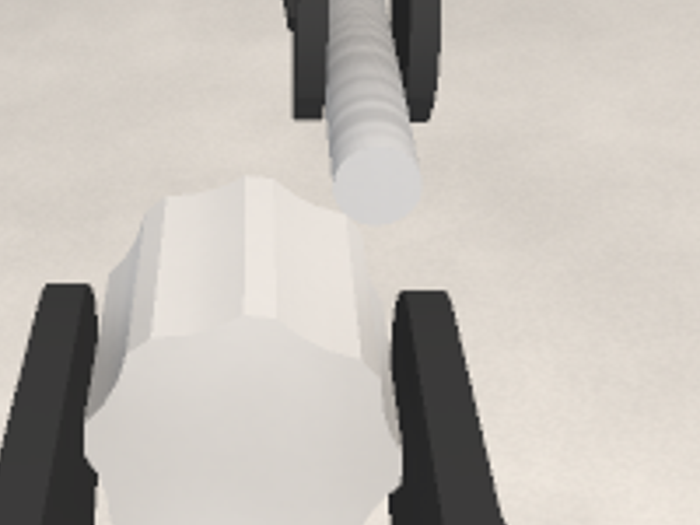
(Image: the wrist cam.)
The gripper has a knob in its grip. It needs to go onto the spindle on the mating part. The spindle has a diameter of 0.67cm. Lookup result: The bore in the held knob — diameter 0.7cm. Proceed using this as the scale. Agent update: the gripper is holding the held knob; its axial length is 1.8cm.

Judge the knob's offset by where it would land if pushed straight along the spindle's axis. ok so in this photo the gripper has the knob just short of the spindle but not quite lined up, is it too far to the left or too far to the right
too far to the left
